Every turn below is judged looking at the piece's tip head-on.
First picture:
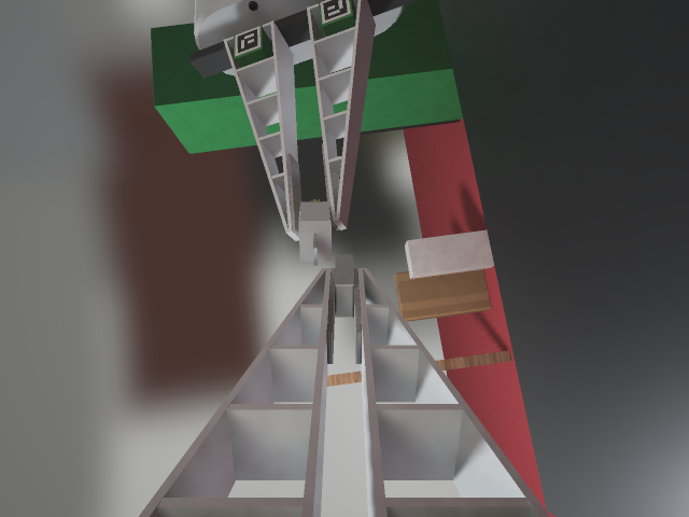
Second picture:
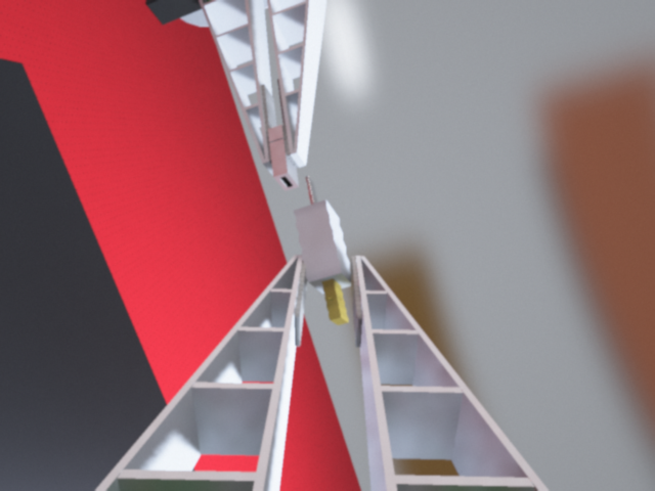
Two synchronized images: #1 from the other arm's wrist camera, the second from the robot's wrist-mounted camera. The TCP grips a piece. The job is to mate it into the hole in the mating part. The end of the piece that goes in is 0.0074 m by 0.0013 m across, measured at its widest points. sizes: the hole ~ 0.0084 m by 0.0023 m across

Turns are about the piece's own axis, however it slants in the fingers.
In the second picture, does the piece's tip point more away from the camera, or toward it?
Away
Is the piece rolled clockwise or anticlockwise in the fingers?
Clockwise
